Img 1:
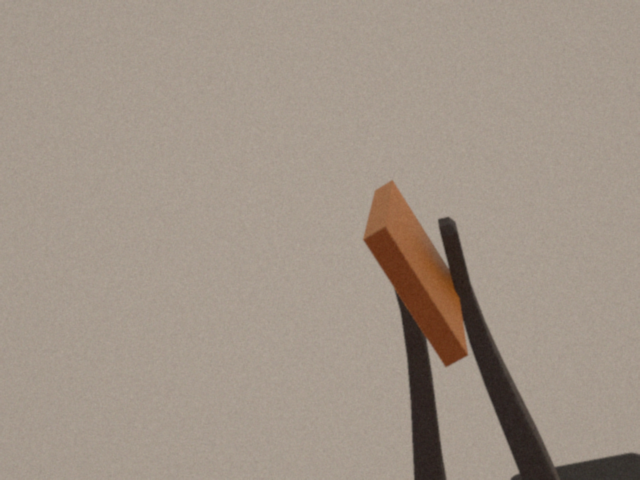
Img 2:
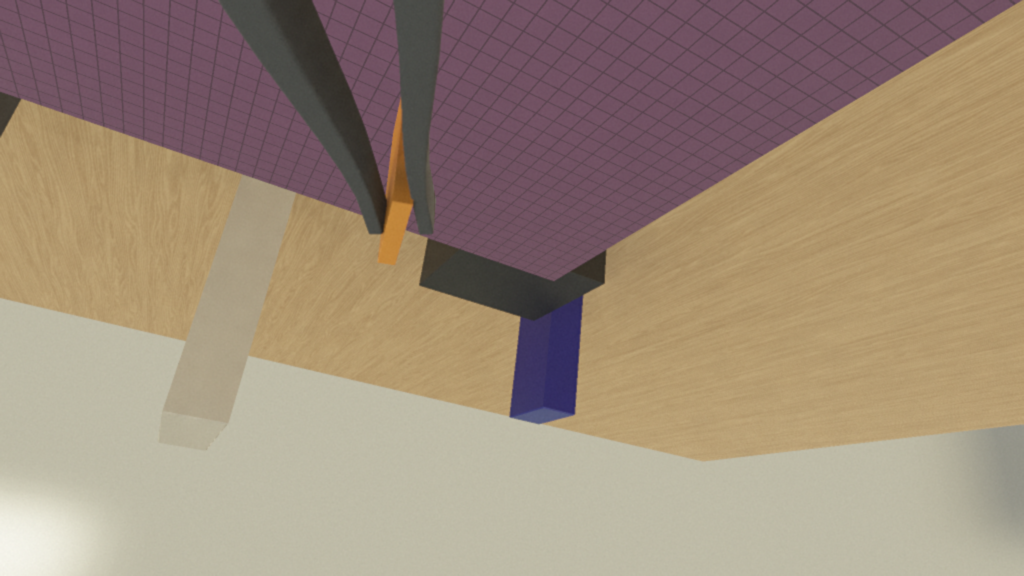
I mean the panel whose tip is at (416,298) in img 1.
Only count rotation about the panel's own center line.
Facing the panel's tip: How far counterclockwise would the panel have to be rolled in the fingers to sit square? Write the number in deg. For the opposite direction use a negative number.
-17
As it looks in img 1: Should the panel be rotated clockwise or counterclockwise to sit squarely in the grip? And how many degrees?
clockwise, 17 degrees
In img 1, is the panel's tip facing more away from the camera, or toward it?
toward
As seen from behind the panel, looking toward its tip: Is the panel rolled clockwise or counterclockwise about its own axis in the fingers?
clockwise
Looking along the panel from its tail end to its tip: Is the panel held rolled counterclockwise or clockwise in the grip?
clockwise
